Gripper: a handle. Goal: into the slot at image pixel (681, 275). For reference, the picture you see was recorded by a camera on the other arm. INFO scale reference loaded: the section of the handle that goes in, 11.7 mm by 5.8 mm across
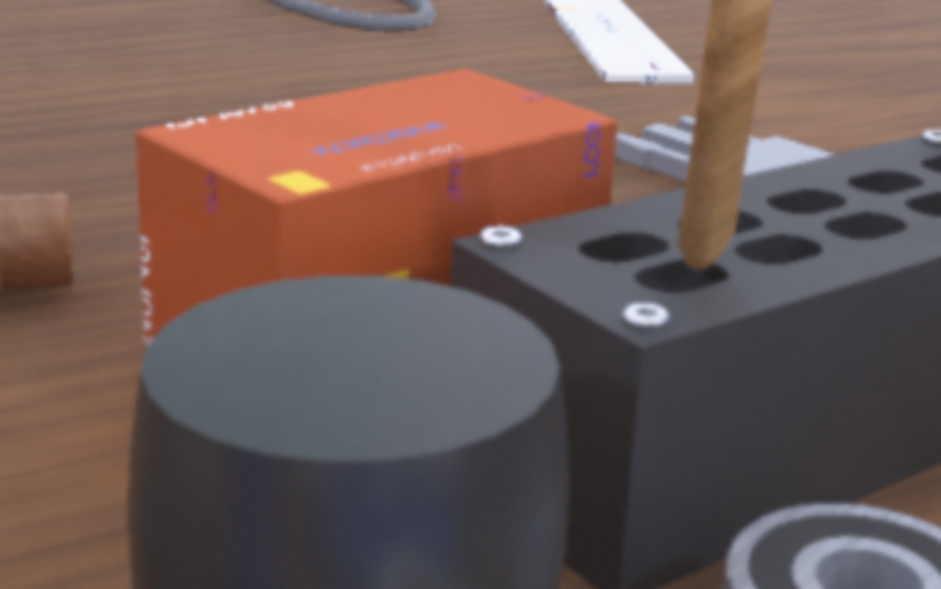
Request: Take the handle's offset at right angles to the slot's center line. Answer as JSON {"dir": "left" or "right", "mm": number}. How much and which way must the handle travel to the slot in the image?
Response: {"dir": "left", "mm": 3.0}
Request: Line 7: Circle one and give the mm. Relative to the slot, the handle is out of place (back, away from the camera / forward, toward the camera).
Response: Back, away from the camera, 6.2 mm
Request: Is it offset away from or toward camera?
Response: Away
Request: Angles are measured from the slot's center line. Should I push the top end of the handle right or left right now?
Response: Left
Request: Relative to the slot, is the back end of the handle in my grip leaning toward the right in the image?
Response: Yes
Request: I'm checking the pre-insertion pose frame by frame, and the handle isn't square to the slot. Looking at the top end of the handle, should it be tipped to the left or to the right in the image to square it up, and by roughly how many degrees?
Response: To the left, about 2°
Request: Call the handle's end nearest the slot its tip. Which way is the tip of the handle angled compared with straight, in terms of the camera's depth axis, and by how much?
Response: Away from the camera, 12°
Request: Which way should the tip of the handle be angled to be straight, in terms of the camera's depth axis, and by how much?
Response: Toward the camera, 12°
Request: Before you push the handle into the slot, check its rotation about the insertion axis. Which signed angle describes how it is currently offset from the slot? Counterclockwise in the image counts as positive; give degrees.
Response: +15°
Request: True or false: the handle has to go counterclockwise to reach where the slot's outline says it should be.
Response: False.
